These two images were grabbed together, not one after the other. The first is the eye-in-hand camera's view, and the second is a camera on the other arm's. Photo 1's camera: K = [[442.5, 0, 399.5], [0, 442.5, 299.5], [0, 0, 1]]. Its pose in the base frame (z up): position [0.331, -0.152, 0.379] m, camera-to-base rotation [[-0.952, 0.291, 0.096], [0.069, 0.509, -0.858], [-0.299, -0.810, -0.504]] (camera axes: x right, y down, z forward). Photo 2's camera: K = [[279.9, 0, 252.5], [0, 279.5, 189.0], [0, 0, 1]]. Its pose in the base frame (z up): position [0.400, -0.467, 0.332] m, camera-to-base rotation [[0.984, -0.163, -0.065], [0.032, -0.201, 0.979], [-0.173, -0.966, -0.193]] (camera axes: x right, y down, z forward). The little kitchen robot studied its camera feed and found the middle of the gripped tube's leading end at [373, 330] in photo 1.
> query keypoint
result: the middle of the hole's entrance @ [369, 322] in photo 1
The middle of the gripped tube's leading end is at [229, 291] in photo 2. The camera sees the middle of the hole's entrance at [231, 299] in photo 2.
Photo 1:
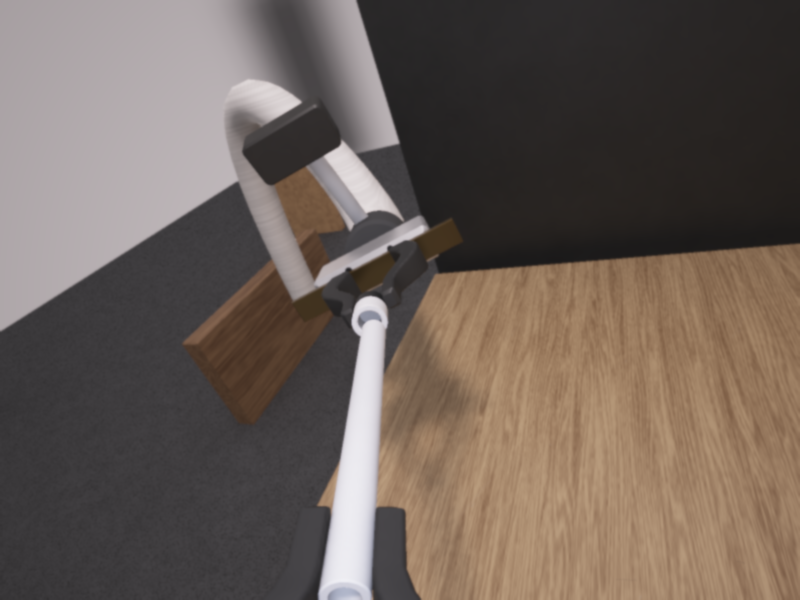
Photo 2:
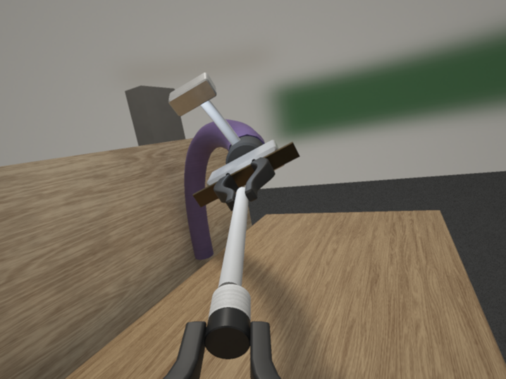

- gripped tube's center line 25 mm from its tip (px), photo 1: [371, 354]
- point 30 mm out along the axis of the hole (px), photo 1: [366, 348]
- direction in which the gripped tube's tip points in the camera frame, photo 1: [-0.01, -0.38, 0.93]
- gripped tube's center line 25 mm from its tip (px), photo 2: [233, 262]
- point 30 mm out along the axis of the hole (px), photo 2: [235, 261]
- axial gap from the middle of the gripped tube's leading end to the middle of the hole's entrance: 8.0 mm
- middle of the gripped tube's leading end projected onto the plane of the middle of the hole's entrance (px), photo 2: [228, 303]
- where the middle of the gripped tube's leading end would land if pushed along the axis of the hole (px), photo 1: [374, 324]
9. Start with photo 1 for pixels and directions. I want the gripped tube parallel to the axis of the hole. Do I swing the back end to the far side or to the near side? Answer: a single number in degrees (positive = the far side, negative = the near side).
-1.3
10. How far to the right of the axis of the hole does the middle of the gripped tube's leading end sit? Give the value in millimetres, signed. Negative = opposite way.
2.6
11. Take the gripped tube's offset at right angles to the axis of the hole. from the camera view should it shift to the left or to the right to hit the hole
to the left
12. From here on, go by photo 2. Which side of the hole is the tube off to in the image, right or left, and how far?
Left, 1.5 mm
